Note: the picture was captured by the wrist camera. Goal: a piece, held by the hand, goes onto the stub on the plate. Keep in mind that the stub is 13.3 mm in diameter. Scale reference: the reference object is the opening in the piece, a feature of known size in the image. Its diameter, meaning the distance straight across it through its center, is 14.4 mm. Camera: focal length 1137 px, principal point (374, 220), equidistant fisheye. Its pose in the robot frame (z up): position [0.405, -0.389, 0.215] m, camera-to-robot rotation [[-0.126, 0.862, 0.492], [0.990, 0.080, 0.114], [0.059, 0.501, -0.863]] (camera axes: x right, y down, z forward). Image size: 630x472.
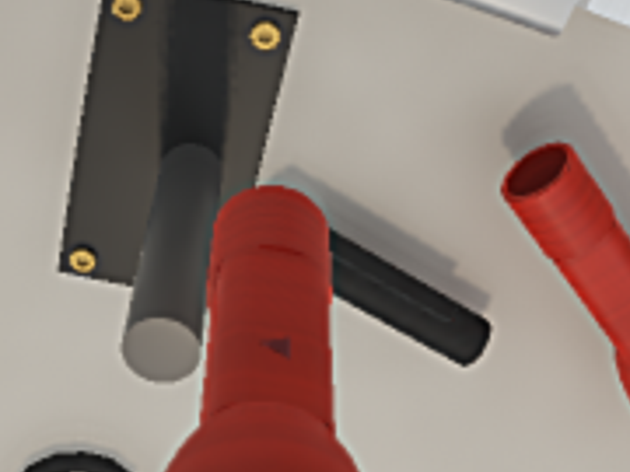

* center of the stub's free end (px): (161, 351)
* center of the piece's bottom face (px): (271, 235)
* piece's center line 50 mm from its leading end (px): (264, 455)
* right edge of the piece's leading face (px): (328, 241)
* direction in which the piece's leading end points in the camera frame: [-0.06, -0.50, 0.86]
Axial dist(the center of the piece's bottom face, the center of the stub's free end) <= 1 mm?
yes
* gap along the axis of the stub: 0.6 mm
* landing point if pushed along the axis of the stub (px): (271, 232)
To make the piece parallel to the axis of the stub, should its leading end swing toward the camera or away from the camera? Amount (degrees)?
0 degrees
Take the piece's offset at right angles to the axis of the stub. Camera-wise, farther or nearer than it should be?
Nearer
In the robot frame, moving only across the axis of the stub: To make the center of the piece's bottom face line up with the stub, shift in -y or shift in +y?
-y
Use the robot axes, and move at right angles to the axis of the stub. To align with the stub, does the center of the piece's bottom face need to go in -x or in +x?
+x
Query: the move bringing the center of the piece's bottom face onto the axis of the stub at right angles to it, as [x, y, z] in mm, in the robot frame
[24.3, -16.3, 0.0]
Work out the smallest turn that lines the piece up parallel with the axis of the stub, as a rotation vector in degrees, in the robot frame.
[0, 0, 0]
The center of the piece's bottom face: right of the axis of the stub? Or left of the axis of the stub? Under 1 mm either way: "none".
right
